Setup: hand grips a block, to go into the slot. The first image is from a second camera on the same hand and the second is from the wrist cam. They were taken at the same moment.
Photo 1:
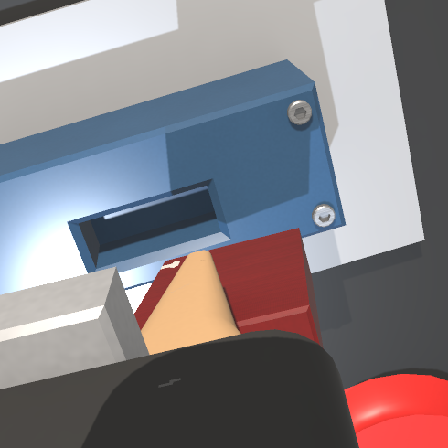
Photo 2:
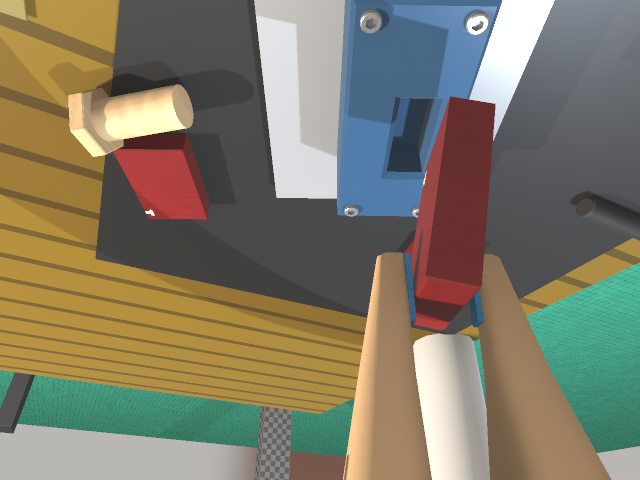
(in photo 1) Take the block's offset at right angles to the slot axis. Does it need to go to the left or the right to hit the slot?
left
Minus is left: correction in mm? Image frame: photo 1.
-19.4 mm
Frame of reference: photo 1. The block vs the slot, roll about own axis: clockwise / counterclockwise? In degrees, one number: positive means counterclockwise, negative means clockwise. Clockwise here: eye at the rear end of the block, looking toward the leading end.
0.0
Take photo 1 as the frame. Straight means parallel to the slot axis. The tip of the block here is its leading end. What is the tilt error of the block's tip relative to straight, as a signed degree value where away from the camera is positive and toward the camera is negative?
+11.2°
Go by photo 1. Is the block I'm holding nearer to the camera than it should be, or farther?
It's farther than it should be.
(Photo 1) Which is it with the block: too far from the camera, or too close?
Too far from the camera, 4.7 mm.
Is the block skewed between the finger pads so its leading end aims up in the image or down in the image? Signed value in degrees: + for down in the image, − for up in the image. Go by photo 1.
12.3
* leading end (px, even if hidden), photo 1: [238, 267]
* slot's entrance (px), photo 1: [150, 230]
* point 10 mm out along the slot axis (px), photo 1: [150, 247]
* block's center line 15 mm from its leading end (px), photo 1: [233, 287]
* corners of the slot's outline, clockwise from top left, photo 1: [77, 226], [207, 188], [221, 235], [95, 272]
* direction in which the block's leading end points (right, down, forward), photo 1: [0.08, -0.21, 0.97]
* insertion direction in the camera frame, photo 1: [-0.10, -0.37, 0.92]
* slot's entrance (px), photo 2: [412, 142]
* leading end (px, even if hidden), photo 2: [456, 138]
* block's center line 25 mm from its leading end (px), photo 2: [447, 212]
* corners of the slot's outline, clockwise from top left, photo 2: [401, 102], [443, 102], [422, 176], [387, 175]
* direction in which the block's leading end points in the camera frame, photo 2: [0.23, -0.87, 0.44]
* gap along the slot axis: 17.8 mm
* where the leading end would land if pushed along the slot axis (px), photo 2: [447, 98]
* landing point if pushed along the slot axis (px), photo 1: [229, 235]
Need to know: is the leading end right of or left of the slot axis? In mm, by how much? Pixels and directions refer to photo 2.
13.2 mm right
